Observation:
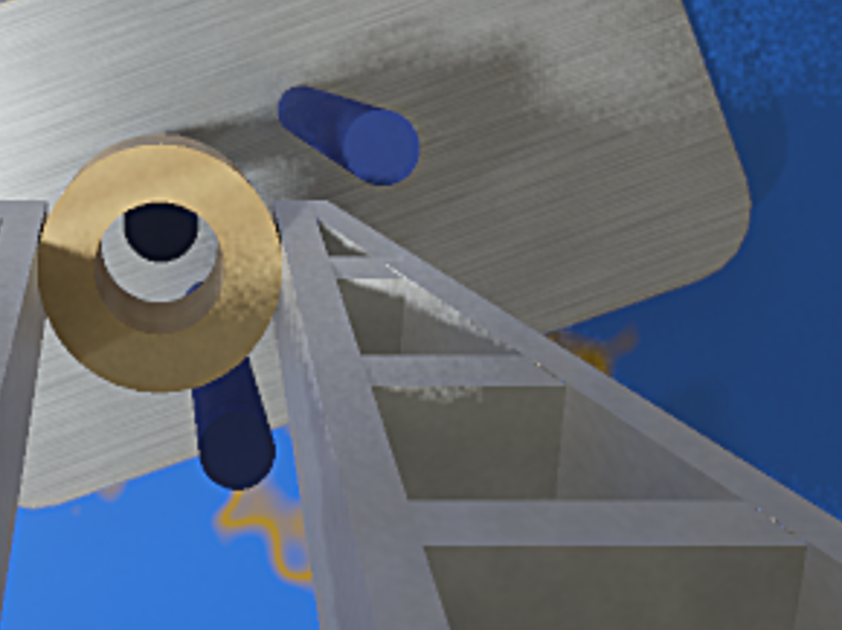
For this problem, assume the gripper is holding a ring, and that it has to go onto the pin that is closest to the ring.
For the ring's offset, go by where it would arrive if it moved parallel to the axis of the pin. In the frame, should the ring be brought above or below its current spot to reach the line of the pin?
Above

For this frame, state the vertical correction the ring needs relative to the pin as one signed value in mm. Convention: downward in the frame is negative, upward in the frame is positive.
+1.0 mm

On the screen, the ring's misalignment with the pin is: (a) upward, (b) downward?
(b) downward
